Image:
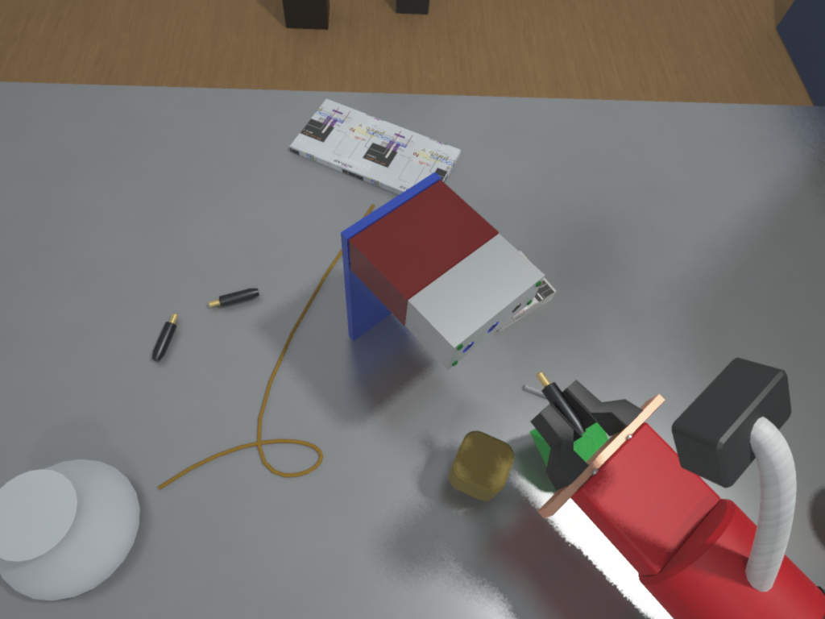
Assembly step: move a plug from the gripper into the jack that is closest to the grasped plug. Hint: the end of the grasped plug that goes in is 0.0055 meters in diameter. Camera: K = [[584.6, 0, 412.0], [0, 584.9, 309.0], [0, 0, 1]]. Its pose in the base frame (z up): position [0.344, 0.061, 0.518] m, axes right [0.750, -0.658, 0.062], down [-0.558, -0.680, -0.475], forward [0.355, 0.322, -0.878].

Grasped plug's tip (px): (538, 373)
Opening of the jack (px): (493, 327)
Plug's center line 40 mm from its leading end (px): (574, 423)
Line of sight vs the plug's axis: 79°
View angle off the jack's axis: 78°
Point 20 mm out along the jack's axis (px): (513, 347)
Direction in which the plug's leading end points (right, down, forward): [-0.49, -0.78, 0.39]
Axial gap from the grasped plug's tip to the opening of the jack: 45.0 mm
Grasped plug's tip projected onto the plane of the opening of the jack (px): (492, 327)

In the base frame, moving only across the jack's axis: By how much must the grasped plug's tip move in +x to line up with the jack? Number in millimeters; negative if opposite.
1.3

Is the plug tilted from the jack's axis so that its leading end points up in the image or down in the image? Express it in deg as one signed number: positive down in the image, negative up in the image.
-11

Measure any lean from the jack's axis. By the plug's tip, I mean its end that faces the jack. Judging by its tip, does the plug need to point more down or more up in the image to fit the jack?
down

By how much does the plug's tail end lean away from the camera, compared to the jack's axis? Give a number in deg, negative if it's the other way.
-6

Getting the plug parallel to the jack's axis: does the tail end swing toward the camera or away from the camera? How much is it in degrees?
Away, 6°

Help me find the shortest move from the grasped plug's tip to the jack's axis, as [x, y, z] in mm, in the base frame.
[1.3, 0.0, -1.7]

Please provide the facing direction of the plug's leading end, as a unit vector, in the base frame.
[0.21, 0.98, 0.00]

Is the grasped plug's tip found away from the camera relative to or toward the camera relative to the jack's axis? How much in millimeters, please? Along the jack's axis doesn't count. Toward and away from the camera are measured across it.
Hard to tell from this view: probably between 11.0 mm toward and 4.0 mm away. I'd look again from closer, or from another side.

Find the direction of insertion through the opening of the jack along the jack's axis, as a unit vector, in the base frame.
[0.00, 1.00, 0.00]
